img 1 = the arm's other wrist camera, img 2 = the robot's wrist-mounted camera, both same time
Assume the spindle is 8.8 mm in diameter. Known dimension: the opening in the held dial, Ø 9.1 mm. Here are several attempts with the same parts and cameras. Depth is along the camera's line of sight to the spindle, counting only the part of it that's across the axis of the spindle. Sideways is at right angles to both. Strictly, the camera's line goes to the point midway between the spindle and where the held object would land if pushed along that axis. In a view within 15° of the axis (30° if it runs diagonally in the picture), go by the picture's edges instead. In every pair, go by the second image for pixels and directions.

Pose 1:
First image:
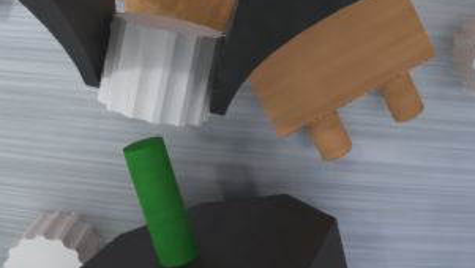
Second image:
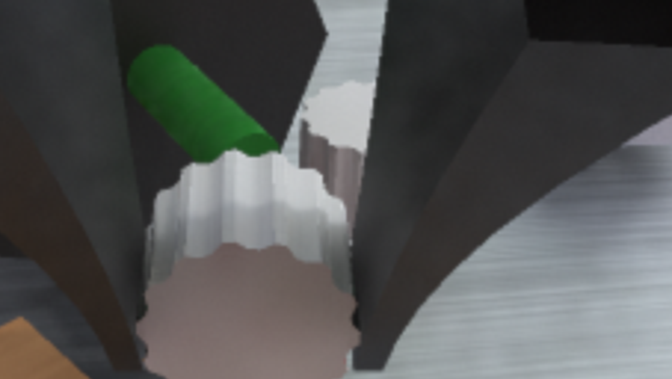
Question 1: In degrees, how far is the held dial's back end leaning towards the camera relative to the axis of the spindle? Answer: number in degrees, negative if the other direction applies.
18
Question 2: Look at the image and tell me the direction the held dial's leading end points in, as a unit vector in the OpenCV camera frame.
[0.00, -0.64, 0.77]

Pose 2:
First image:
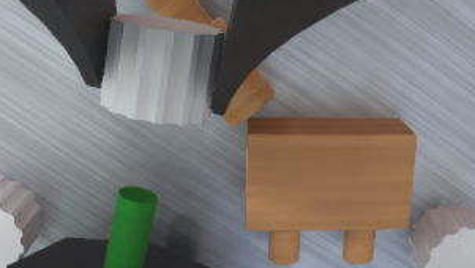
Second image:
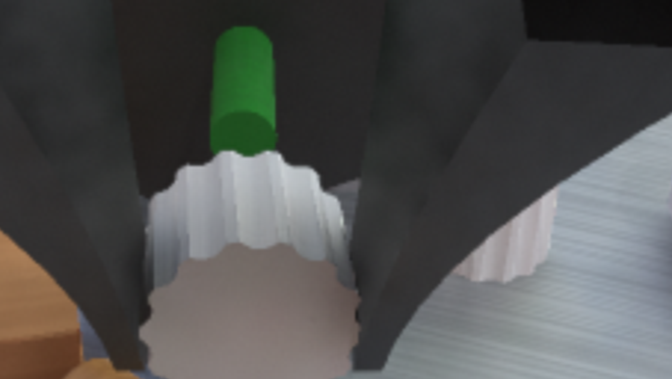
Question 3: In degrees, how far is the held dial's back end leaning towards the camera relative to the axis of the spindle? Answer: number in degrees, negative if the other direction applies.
0
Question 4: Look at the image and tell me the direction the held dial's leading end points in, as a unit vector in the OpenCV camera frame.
[-0.06, -0.63, 0.77]

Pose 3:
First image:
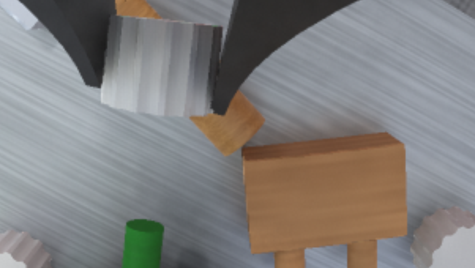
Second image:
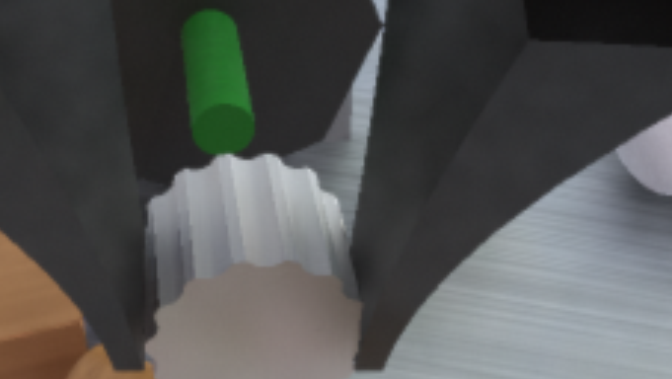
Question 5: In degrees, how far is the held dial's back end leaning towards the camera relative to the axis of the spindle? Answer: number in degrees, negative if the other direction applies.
0
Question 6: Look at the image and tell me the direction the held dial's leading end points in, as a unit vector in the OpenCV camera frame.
[-0.10, -0.70, 0.70]

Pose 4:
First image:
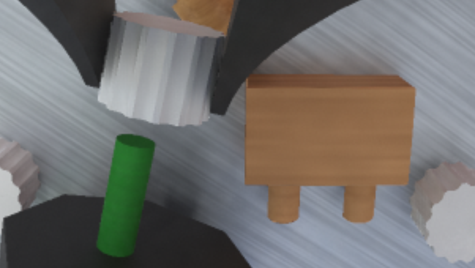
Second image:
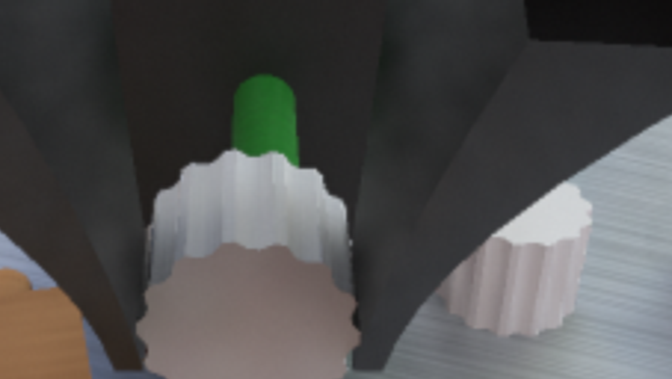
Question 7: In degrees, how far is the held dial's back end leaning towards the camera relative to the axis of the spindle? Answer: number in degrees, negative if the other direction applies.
0
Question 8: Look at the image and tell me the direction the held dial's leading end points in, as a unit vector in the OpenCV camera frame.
[0.00, -0.64, 0.77]

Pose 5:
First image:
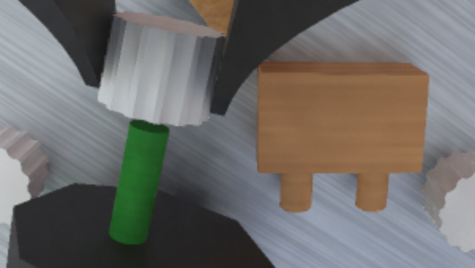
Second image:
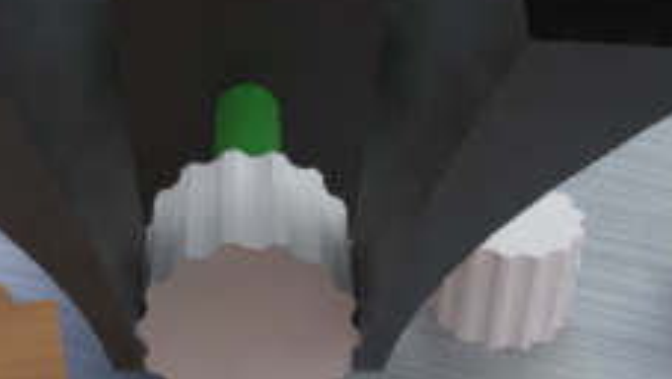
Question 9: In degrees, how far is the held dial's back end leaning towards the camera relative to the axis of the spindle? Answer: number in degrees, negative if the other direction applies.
0
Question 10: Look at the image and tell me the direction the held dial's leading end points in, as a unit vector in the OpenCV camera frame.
[0.00, -0.64, 0.77]

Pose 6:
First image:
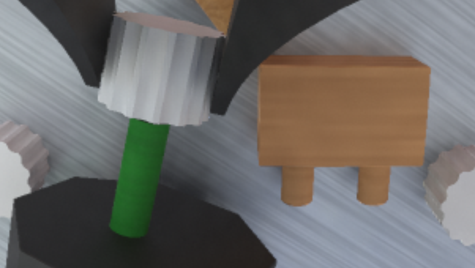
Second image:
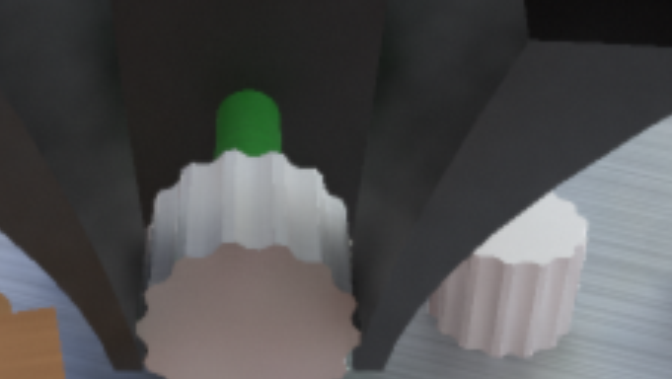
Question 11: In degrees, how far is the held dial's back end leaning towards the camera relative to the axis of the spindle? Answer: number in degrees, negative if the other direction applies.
0
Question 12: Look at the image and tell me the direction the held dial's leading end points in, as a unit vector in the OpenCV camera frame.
[0.00, -0.64, 0.77]
